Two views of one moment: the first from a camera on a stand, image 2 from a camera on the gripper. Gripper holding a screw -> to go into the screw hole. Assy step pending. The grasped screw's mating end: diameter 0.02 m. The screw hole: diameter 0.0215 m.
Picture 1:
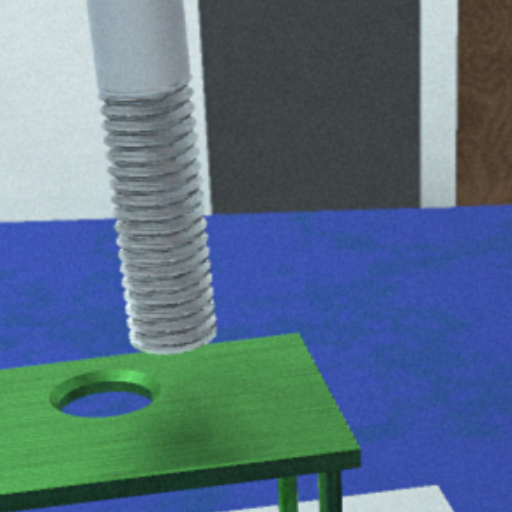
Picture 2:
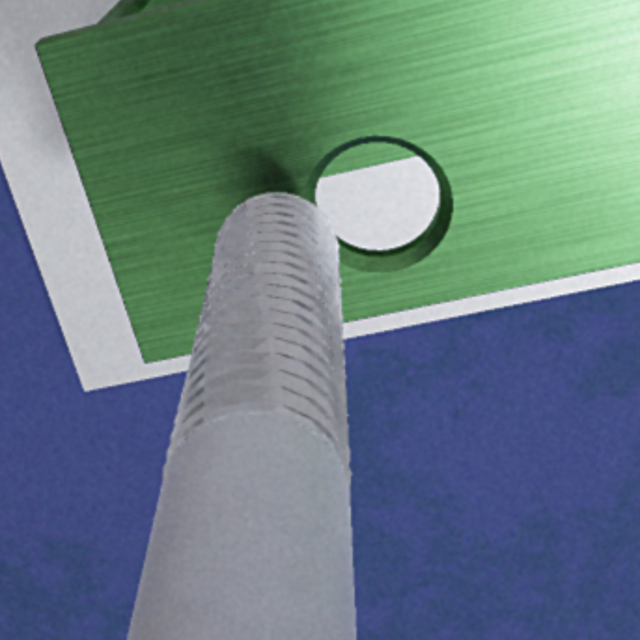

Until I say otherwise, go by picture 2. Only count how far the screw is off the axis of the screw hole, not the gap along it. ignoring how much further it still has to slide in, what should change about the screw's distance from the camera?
make it closer
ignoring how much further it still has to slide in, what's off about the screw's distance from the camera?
it's too far
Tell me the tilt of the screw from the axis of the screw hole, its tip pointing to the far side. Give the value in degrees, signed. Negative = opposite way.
2
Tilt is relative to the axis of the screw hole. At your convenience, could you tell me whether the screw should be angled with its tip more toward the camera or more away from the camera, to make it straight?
Toward
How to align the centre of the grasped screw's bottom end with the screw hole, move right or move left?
right
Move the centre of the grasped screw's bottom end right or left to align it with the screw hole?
right
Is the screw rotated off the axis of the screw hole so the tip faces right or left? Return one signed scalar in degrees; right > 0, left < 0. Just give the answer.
-2
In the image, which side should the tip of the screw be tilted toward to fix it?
Right
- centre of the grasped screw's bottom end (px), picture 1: (173, 337)
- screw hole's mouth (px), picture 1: (105, 392)
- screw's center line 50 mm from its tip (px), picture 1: (148, 117)
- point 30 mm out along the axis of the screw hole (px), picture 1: (92, 268)
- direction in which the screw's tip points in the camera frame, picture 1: [0.13, 0.87, 0.48]
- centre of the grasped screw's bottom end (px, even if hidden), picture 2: (277, 247)
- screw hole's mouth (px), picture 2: (377, 205)
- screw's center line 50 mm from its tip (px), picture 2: (260, 445)
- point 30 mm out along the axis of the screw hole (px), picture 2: (384, 295)
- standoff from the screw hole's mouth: 1.3 cm
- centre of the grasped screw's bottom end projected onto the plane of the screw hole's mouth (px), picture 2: (282, 213)
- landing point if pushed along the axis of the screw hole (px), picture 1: (177, 388)
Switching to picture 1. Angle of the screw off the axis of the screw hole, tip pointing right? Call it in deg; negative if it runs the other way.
2
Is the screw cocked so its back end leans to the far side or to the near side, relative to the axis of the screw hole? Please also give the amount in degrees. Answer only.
near side, 1 deg
